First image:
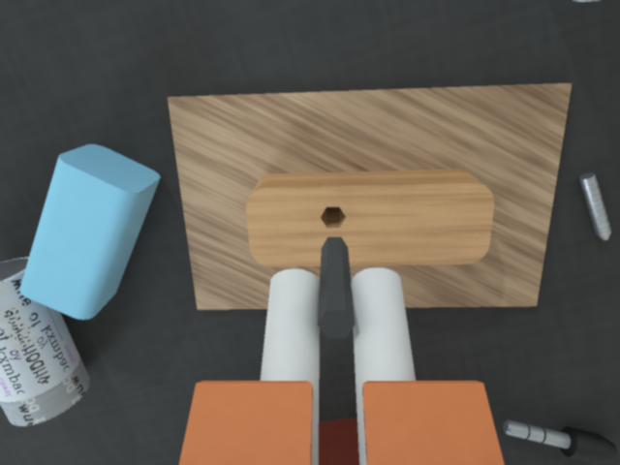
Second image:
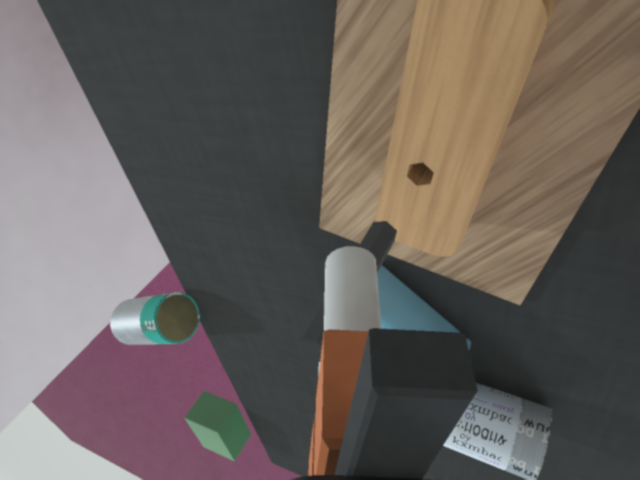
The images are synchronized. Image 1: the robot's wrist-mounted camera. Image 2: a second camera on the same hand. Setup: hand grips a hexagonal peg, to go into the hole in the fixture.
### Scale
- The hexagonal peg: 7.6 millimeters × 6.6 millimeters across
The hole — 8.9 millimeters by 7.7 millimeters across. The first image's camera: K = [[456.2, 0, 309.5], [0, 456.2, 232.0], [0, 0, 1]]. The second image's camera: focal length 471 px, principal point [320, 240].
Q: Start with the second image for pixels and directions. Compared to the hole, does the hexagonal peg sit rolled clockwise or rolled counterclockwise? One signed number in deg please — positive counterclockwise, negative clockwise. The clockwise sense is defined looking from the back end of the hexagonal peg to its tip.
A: 0
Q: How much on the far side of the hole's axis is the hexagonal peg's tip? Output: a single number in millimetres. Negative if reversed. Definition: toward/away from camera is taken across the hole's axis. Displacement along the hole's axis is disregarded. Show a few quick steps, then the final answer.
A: The second image: tip at [384, 231], hole at [419, 174]
The first image: tip at [334, 247], hole at [333, 217]
Let g be the gap along the axis, d the offset away from the second image's camera, and s the offset to the right in the second image
s ≈ -0.8 mm
In the second image it looks 17.2 mm out along the axis: 0.6 g + 0.8 d = 17.2
In the first image it looks 0.3 mm across the axis (right is positive): -0.98 d - 0.21 s = 0.3
Solving: g = 28.8 mm, d = -0.1 mm
So: -0.1
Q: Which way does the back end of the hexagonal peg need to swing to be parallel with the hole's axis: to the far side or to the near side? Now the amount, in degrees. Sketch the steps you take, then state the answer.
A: Tip at [384, 231]
30 mm back along its center line: [336, 314]
If it were straight, that would be at [336, 314]
The difference has a component of 0.0 px to the far side
At about 2.53 px/mm, that's 0.0 / 2.53 = 0.0 mm
Its back end leans asin(0.0 / 30) = 0° that way
So: 0°
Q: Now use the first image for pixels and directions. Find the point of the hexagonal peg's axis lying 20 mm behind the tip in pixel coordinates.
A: [335, 279]
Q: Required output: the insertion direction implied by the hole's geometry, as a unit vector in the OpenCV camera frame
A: [0.04, -0.35, 0.93]
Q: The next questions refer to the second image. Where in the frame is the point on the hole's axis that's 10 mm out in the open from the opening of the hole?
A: [409, 193]
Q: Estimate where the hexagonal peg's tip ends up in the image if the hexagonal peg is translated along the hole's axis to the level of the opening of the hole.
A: [417, 172]
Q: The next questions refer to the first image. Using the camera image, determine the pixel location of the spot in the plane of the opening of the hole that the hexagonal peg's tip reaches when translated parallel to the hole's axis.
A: [334, 215]
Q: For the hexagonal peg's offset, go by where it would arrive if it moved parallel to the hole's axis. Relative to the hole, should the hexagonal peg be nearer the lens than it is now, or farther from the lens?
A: Farther
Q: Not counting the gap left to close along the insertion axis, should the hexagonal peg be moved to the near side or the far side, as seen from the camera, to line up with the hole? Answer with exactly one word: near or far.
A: far
